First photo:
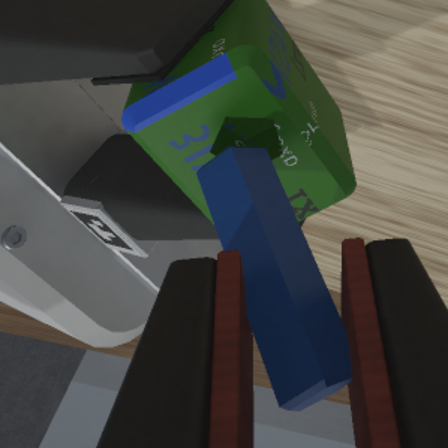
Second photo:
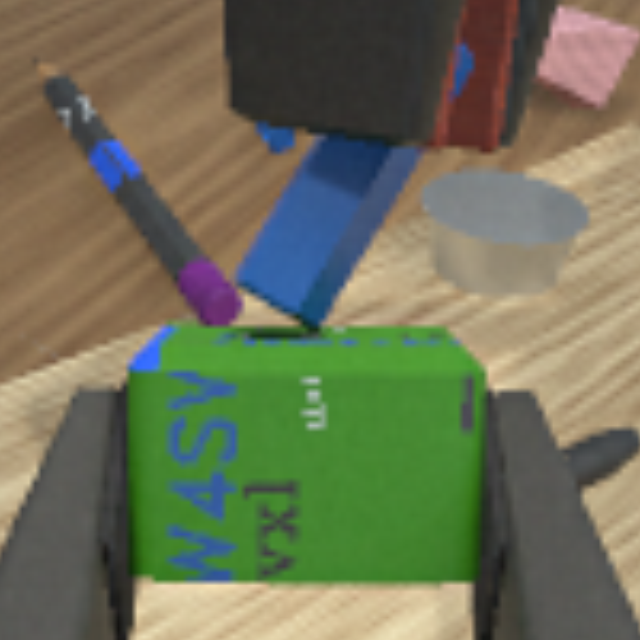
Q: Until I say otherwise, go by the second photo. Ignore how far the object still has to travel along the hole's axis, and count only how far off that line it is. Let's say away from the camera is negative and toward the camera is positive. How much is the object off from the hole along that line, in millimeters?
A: +2 mm

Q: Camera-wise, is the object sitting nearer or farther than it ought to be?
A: nearer

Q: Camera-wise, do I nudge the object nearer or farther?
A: farther

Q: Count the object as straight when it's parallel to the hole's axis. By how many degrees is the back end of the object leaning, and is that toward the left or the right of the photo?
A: 30°, toward the right.

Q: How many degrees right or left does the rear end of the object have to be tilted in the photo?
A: 30° left.

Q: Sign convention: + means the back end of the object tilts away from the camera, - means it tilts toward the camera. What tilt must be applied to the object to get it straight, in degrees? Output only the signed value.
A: -6
